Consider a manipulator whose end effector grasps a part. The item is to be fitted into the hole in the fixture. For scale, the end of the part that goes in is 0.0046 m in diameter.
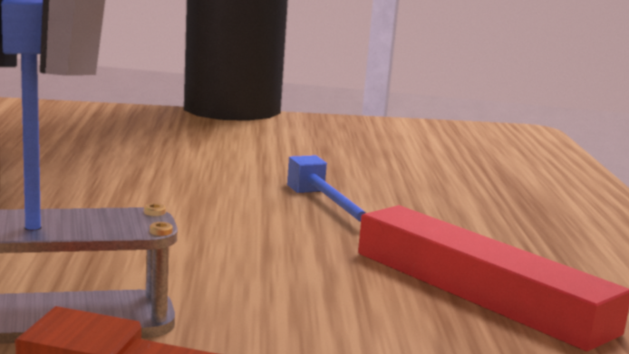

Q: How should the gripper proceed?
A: It's lined up and straight, so slide it straight in.

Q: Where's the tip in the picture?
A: (32, 226)

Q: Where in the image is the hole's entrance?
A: (32, 227)

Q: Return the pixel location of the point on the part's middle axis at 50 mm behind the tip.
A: (29, 59)

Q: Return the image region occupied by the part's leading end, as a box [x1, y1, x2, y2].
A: [25, 224, 40, 229]

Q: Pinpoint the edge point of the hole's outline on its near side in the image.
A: (32, 230)

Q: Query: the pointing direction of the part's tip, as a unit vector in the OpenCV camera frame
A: [-0.04, 0.94, 0.35]

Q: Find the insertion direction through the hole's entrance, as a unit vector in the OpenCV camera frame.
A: [-0.04, 0.94, 0.35]

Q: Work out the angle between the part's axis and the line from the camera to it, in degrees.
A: 70 deg

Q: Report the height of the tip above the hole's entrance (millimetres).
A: 0.2 mm

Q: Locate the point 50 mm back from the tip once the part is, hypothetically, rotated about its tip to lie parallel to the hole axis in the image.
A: (28, 59)

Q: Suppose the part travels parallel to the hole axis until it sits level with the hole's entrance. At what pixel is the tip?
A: (32, 227)
